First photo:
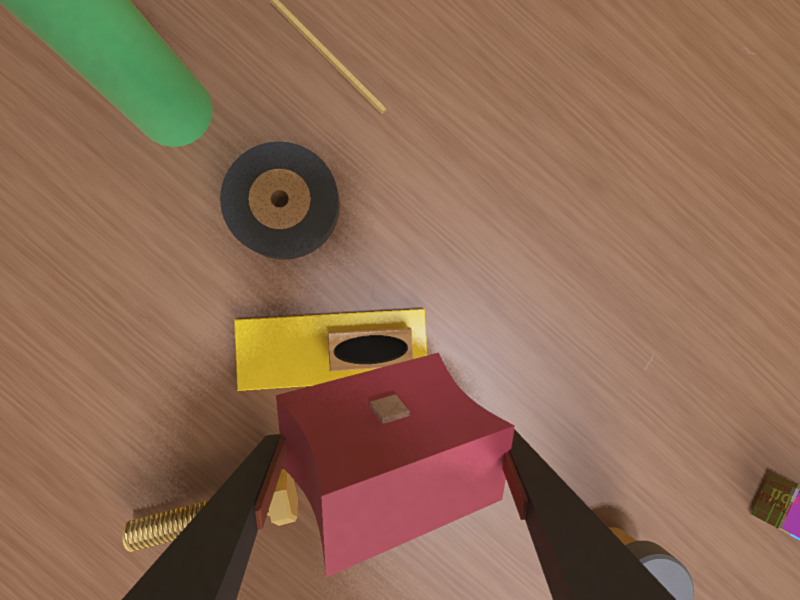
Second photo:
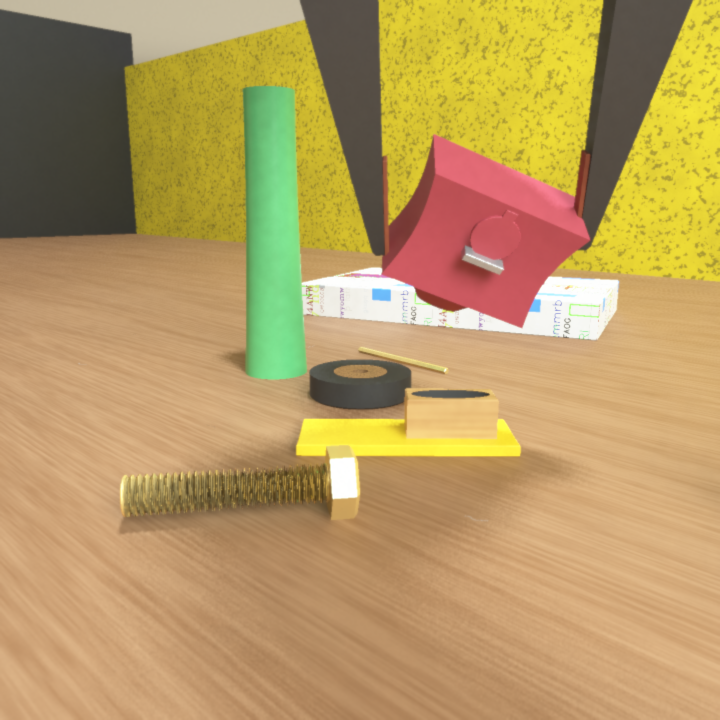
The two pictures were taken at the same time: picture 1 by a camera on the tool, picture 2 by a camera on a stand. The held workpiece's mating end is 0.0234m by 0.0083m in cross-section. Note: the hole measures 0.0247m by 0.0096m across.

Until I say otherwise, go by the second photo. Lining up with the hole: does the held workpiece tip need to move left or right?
Right
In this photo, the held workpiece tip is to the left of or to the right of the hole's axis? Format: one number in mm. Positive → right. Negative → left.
-5.1
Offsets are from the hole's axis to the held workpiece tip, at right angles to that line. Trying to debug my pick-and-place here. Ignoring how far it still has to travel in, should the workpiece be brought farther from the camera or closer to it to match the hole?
Farther
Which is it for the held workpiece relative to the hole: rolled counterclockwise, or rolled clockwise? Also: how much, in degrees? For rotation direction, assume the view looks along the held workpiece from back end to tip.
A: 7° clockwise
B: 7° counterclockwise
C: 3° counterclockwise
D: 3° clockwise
C
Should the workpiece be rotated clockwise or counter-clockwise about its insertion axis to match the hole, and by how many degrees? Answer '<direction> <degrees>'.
clockwise 3
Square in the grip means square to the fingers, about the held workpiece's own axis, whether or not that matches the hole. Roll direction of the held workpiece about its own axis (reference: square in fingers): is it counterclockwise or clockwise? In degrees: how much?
2° clockwise
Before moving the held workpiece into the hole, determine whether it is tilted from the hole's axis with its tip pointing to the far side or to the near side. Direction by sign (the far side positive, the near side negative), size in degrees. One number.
+27
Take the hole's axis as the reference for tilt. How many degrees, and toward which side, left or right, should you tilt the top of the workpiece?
26 degrees, left
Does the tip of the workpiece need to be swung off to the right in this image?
Yes.
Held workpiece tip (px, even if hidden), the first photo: (349, 387)
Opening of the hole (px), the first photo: (370, 349)
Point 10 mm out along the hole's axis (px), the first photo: (370, 351)
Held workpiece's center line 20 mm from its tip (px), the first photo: (381, 434)
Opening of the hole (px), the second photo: (450, 393)
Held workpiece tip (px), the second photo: (436, 302)
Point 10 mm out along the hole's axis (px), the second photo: (451, 362)
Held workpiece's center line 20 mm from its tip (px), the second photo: (470, 249)
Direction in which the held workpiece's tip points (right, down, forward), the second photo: [-0.39, 0.67, 0.63]
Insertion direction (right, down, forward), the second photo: [-0.01, 0.97, 0.24]
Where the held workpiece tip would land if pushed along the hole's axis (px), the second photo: (433, 401)
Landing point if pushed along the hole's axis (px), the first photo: (353, 374)
